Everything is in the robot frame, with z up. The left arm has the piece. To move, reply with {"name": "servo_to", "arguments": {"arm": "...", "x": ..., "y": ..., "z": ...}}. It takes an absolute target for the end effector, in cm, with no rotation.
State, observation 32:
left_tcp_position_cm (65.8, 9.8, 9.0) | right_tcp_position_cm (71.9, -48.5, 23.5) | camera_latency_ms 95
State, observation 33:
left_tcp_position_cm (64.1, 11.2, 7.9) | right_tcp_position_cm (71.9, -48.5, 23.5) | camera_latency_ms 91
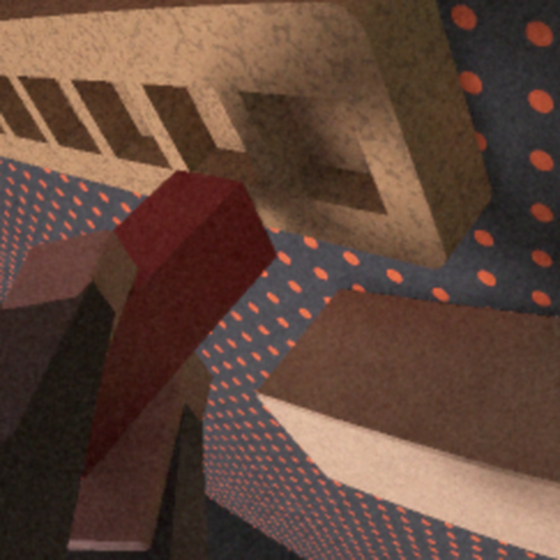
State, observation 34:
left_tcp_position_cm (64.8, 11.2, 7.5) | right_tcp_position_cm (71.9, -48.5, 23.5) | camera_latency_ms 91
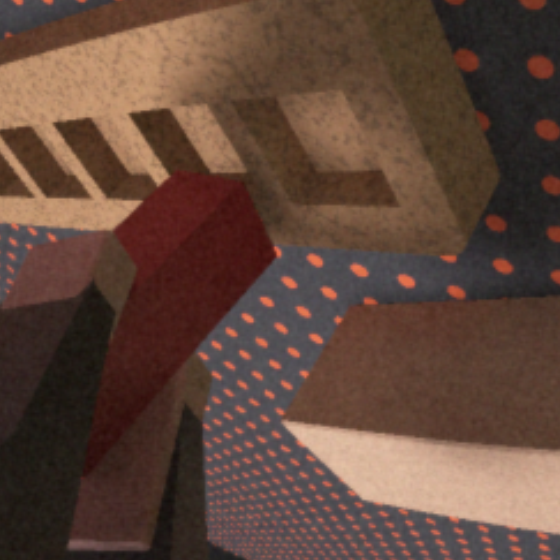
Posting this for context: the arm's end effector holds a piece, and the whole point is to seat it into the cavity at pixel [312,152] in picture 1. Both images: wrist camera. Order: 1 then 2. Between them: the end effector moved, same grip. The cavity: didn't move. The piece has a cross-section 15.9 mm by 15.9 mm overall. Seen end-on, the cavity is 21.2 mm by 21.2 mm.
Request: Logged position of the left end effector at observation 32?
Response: (65.8, 9.8, 9.0)
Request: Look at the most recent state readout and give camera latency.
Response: 91 ms
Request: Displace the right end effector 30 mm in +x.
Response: {"name": "servo_to", "arguments": {"arm": "right", "x": 74.9, "y": -48.5, "z": 23.5}}
